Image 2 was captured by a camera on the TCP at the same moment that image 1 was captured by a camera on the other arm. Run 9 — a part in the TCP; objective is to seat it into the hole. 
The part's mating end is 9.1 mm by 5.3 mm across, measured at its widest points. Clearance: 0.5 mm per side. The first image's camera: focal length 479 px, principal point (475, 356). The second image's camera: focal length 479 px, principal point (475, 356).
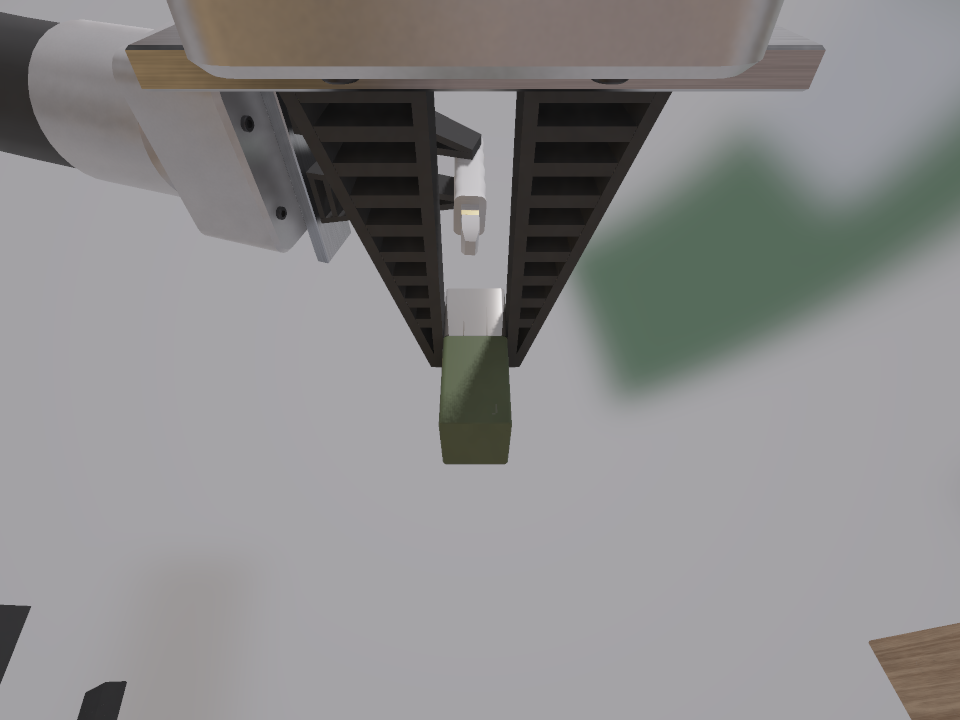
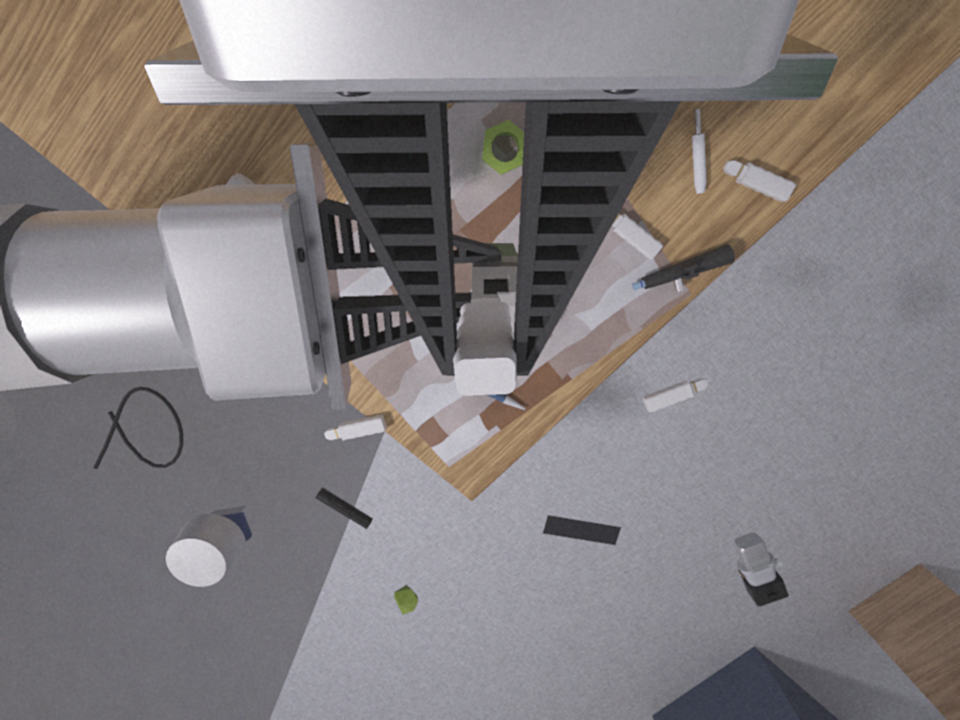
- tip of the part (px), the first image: (470, 248)
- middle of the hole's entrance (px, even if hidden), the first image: (475, 313)
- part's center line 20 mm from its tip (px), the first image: (469, 207)
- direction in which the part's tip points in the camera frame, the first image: [0.02, 0.79, -0.61]
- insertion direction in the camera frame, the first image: [0.00, 0.78, -0.63]
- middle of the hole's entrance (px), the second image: (496, 286)
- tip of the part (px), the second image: (485, 302)
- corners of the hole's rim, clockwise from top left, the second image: (483, 278), (510, 278), (509, 294), (483, 294)
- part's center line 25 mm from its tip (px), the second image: (485, 329)
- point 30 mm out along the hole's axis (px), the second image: (500, 314)
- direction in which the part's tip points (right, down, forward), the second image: [0.02, -0.42, 0.91]
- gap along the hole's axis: 22 mm
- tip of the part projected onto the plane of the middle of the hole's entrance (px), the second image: (484, 282)
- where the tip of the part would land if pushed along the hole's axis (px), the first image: (469, 301)
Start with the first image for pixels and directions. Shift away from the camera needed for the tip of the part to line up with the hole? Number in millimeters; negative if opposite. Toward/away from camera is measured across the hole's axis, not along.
5
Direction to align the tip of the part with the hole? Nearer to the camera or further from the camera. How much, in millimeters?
5 mm further
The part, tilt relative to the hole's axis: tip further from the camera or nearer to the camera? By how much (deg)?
1.4° further
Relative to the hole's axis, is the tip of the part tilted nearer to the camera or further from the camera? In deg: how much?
1.4° further
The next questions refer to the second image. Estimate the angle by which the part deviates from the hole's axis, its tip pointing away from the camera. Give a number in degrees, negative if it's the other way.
1.1
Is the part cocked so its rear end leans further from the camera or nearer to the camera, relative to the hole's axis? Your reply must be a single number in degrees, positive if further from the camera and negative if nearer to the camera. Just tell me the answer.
-1.1
